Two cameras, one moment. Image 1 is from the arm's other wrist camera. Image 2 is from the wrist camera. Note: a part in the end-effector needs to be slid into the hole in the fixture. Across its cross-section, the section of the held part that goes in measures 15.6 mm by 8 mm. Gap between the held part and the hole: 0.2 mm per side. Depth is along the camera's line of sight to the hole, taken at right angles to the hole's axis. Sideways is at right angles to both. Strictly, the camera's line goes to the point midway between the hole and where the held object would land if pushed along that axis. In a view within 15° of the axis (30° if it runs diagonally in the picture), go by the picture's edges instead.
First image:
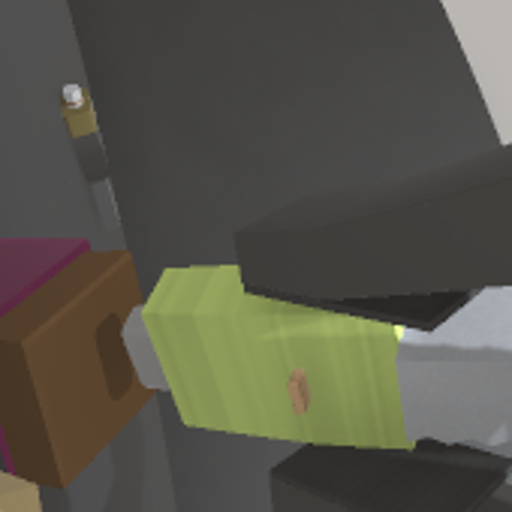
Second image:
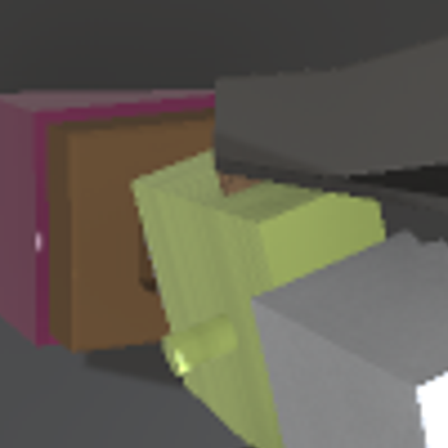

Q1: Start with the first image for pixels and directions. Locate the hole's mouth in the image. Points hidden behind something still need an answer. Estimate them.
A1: (114, 357)
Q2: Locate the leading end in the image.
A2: (141, 347)
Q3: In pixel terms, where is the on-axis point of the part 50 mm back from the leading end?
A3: (419, 359)
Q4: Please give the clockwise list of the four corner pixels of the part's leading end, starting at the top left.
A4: (137, 301), (160, 360), (144, 390), (119, 331)
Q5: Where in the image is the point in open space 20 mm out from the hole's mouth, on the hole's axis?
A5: (211, 363)
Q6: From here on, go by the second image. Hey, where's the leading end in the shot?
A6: (179, 259)
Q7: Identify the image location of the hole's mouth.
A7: (167, 233)
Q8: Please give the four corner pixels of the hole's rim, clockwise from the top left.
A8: (138, 177), (196, 170), (195, 287), (139, 295)
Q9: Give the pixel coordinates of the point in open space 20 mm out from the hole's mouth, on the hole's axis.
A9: (229, 265)
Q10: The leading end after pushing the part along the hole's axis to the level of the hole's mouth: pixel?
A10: (163, 249)
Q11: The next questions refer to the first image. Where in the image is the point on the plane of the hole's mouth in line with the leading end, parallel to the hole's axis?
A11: (114, 345)
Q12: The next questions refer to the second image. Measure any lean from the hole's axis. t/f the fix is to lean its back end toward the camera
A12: false
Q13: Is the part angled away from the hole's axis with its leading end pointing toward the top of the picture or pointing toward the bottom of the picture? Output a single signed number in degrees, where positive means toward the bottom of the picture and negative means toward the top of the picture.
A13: 1
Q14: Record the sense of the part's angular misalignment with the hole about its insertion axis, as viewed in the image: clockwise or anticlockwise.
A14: anticlockwise
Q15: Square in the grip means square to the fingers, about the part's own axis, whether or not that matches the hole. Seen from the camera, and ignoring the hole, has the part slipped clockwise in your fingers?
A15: No
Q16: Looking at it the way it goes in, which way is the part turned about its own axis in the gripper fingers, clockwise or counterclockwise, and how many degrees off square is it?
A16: 18° counterclockwise
